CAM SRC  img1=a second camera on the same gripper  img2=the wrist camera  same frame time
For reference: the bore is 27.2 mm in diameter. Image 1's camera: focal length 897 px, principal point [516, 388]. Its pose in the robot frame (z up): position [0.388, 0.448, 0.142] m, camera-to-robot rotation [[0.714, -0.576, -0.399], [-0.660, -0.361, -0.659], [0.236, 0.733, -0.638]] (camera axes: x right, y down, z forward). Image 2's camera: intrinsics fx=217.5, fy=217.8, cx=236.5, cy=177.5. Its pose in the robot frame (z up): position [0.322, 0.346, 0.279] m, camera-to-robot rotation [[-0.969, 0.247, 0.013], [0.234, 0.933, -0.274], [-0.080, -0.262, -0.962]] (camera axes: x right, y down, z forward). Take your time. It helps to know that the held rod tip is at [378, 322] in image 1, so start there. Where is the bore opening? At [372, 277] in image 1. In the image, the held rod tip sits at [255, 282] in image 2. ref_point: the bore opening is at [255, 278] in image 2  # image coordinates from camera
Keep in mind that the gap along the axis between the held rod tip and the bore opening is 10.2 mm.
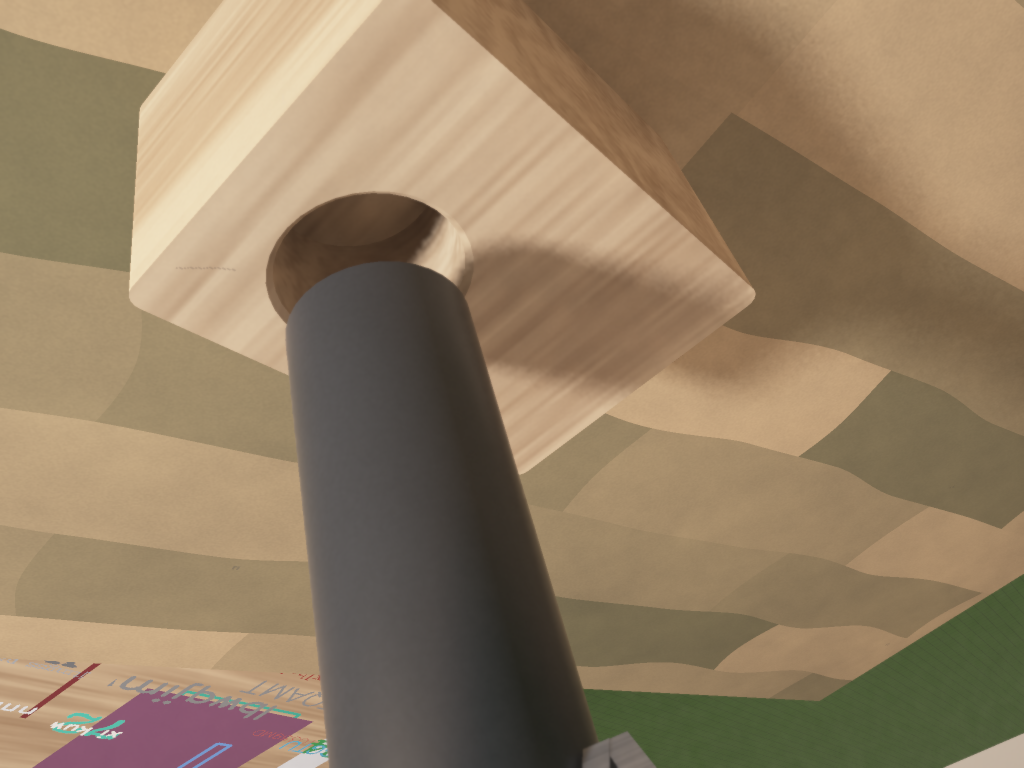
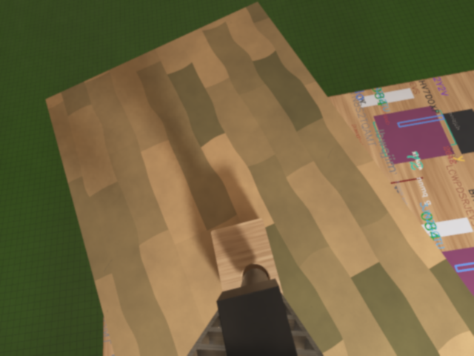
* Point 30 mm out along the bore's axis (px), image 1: [405, 440]
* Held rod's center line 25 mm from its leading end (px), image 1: [407, 471]
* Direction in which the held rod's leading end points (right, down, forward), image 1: [-0.24, -0.73, 0.64]
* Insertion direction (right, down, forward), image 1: [-0.24, -0.73, 0.64]
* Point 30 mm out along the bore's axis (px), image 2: [255, 285]
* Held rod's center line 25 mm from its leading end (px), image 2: [255, 287]
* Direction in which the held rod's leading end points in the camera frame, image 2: [0.08, 0.26, 0.96]
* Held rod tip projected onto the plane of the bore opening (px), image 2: [255, 279]
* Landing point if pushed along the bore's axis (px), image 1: [368, 272]
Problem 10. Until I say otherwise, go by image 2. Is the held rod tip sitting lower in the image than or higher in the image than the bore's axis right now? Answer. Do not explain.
Lower
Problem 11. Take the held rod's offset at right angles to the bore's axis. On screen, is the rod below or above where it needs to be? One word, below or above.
below
